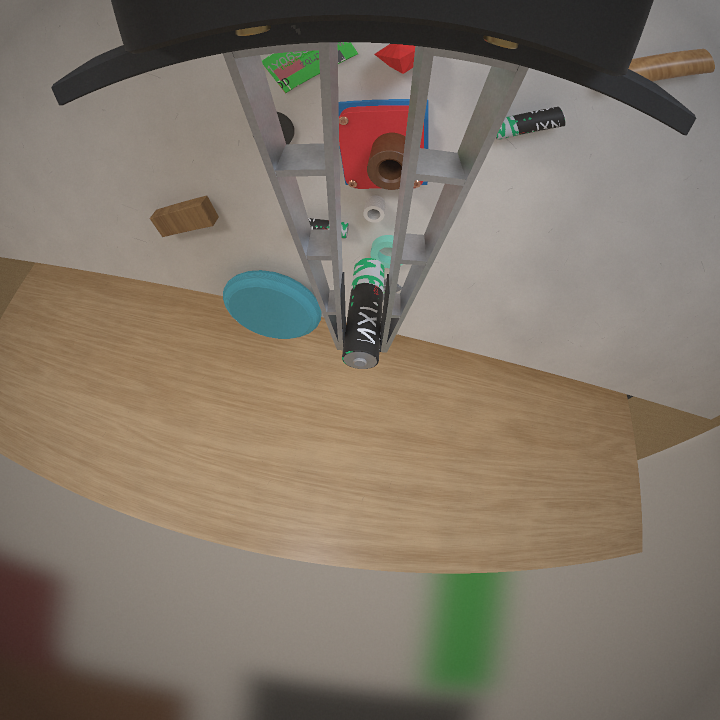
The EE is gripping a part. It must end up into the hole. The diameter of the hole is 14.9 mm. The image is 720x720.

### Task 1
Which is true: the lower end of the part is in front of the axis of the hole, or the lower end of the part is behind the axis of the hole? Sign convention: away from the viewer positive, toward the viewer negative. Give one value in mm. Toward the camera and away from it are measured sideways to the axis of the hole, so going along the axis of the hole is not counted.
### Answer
8.8
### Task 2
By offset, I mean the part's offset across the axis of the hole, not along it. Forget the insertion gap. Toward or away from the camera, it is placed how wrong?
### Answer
Too far away from the camera
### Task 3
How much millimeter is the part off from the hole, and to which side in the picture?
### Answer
3.6 mm to the left
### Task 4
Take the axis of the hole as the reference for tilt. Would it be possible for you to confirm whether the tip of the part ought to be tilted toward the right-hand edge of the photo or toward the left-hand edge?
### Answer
It ought to be tilted toward the right-hand edge.
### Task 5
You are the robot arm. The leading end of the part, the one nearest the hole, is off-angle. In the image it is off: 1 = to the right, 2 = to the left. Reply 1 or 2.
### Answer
2
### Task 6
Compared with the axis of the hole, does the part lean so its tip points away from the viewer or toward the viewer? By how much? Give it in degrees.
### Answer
Away, 1 degree
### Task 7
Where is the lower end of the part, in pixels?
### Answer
(369, 268)
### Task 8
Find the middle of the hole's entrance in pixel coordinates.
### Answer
(390, 171)
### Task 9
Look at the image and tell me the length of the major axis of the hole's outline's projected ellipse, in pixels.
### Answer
24 px
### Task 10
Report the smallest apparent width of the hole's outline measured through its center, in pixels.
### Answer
20 px
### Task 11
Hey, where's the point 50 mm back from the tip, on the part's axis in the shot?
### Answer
(360, 360)
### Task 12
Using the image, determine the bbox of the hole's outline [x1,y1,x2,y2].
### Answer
[378, 160, 402, 181]
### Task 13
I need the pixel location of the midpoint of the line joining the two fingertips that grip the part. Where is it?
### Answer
(362, 342)
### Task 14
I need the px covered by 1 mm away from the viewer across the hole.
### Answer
1.4
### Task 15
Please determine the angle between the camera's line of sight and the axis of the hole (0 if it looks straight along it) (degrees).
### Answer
29 degrees
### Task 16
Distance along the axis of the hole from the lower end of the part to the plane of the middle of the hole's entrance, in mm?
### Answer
79.4 mm
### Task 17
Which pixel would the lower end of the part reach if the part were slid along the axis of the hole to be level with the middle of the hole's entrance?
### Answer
(382, 181)
